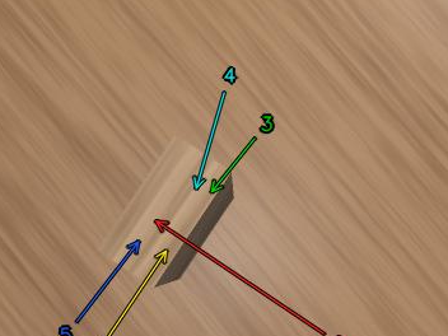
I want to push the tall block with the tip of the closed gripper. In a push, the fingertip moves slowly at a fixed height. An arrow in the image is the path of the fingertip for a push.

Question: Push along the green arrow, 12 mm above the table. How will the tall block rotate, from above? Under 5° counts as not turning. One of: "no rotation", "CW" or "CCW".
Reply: no rotation
